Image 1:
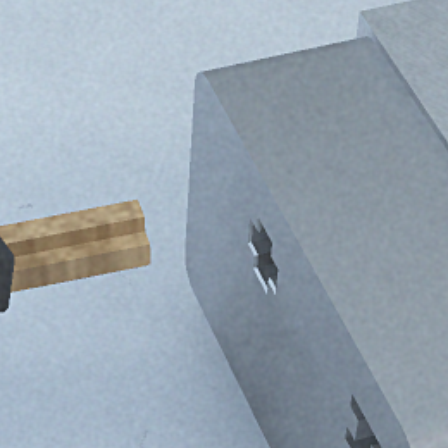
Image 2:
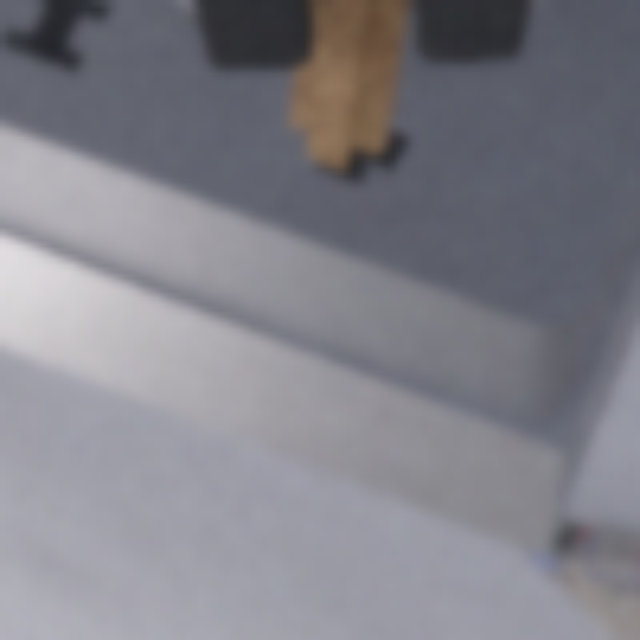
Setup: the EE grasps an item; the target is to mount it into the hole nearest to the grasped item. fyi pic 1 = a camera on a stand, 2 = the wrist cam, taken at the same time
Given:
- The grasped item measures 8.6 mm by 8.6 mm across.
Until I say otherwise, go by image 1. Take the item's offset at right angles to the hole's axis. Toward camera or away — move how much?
4 mm away from the camera.
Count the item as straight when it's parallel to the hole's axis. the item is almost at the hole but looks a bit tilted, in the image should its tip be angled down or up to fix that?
its tip should be angled up.
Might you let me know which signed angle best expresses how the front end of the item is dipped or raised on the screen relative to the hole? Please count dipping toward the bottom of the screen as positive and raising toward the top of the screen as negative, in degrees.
+2°
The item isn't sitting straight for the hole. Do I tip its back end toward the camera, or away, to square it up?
Toward
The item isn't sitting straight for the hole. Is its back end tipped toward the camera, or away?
Away
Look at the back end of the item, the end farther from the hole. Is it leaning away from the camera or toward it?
Away
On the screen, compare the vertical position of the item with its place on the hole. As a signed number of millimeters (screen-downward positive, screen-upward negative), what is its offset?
-7 mm
